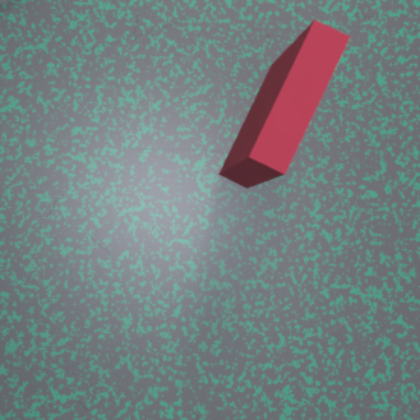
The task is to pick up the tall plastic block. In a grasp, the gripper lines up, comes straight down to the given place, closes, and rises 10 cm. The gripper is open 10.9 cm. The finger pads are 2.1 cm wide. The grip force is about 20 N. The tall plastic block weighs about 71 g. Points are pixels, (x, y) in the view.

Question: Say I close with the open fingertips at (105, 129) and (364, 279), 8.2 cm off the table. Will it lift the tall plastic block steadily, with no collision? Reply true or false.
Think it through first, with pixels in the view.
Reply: Way in: clear.
Between the pads: nothing. They close 0.5 cm to the side of it.
Answer: false
